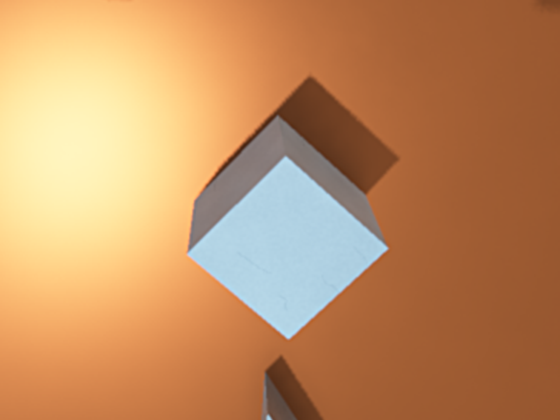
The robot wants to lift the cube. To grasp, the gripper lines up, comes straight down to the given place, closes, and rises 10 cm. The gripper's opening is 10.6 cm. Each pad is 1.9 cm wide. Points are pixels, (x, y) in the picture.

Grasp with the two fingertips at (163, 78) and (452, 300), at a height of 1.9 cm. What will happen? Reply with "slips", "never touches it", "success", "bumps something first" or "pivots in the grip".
success
